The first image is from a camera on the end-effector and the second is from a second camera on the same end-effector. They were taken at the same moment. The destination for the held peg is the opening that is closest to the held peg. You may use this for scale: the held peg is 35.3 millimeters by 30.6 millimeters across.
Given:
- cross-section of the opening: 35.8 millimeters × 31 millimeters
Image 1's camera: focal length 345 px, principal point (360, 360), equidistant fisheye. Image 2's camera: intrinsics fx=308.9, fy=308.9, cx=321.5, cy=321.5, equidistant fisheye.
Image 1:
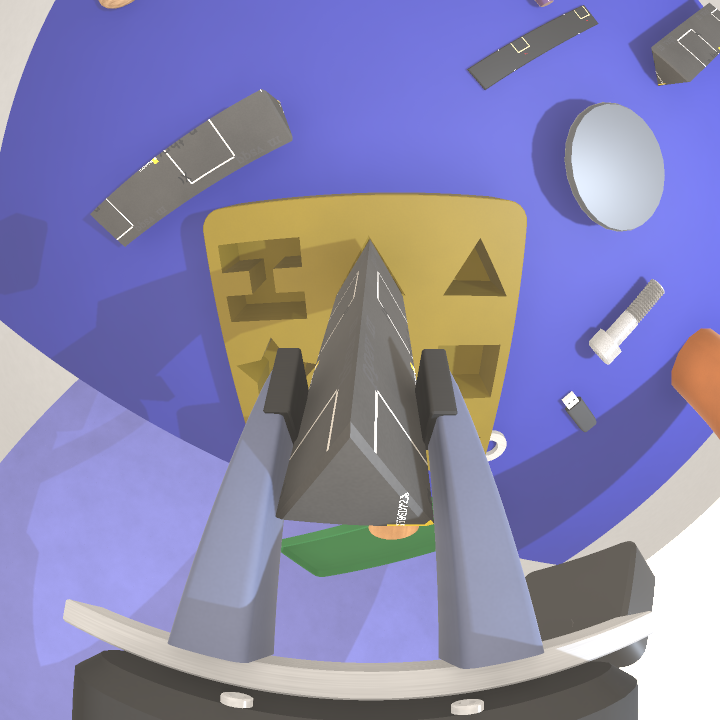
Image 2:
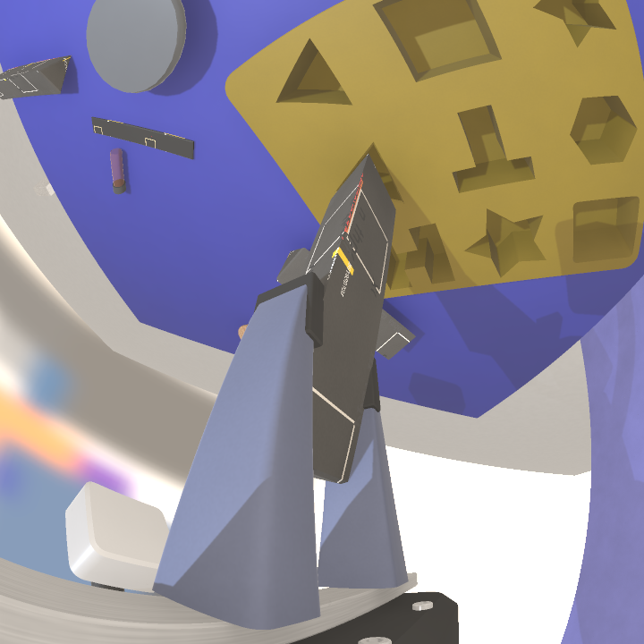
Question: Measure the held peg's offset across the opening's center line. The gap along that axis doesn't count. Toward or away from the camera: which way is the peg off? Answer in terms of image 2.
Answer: Away from the camera
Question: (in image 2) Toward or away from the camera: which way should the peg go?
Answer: Toward the camera
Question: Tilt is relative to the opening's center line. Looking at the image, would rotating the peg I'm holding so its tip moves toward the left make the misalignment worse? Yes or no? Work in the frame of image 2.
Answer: Yes
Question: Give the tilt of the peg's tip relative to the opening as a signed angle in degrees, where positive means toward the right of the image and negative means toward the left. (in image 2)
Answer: -3°
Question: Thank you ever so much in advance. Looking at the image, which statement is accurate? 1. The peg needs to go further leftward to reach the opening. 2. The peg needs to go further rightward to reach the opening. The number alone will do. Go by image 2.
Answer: 2
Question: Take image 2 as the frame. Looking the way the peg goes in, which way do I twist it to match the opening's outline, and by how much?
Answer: Counterclockwise, 2°
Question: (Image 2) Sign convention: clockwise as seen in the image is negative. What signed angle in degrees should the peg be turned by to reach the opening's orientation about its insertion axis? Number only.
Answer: 2
